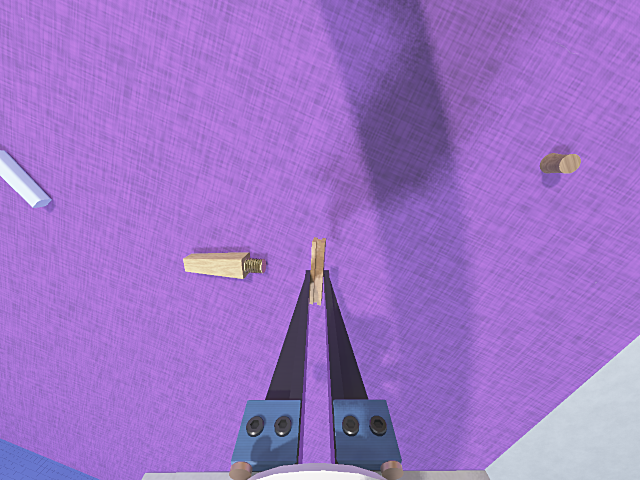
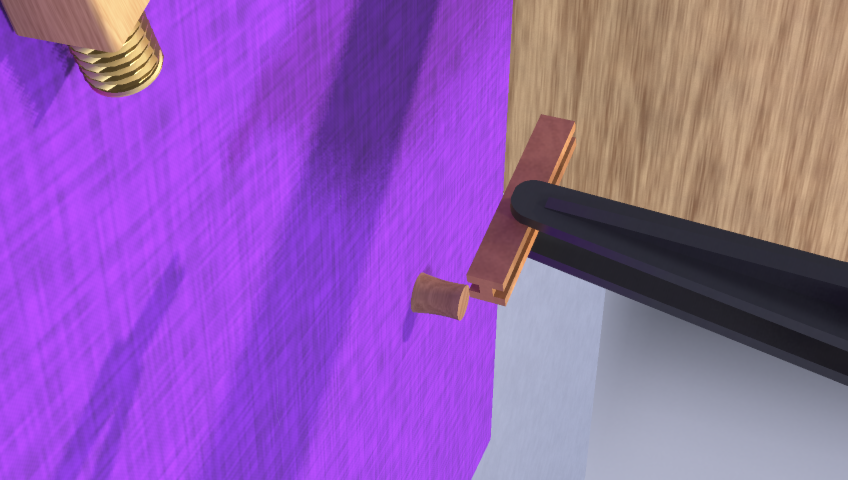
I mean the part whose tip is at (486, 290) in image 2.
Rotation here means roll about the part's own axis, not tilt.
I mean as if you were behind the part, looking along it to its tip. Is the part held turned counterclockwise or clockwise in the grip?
Clockwise

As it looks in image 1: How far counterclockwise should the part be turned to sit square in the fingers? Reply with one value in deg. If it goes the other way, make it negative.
8.4

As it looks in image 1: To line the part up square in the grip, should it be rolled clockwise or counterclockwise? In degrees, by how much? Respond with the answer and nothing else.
8.4° counterclockwise
